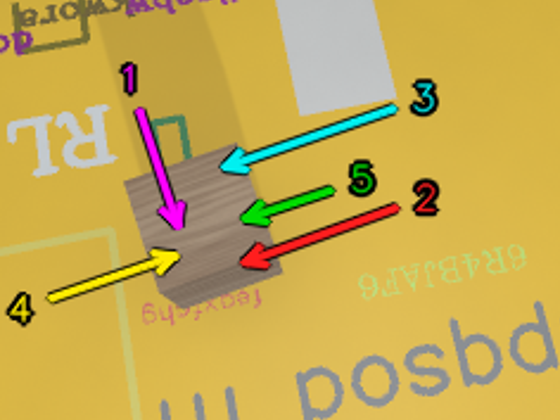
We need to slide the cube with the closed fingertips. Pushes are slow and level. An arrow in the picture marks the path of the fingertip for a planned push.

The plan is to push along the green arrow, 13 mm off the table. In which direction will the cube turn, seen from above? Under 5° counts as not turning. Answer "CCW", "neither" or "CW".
neither
